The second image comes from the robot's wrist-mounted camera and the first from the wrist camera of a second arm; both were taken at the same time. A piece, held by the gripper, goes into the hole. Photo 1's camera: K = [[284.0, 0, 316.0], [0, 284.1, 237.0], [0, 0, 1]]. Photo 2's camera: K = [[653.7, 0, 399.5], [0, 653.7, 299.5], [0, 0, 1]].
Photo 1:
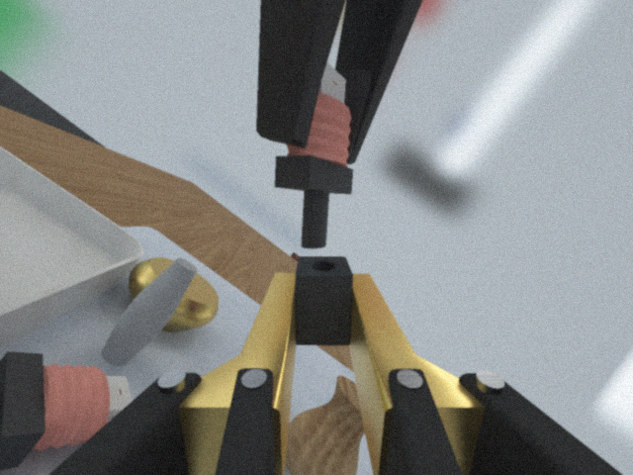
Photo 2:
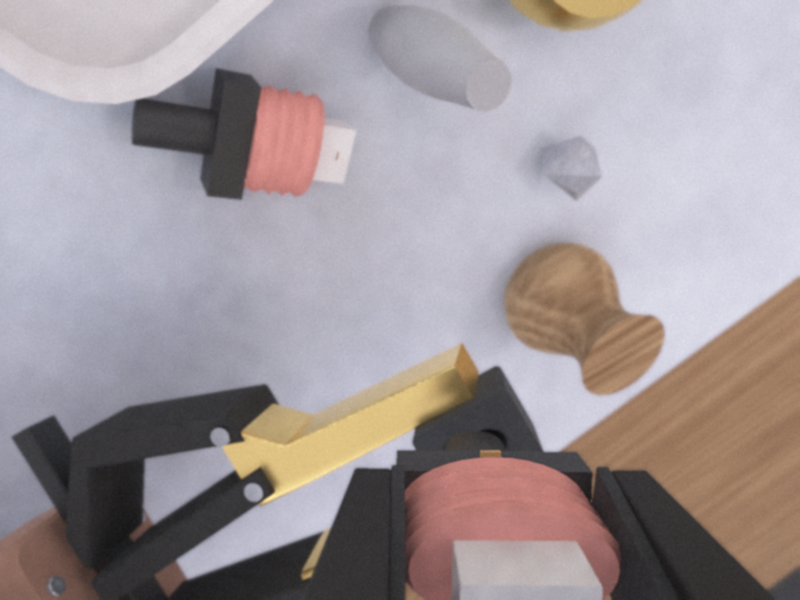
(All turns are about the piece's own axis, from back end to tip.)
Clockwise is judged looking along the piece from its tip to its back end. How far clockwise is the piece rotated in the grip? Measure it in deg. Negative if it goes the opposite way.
0
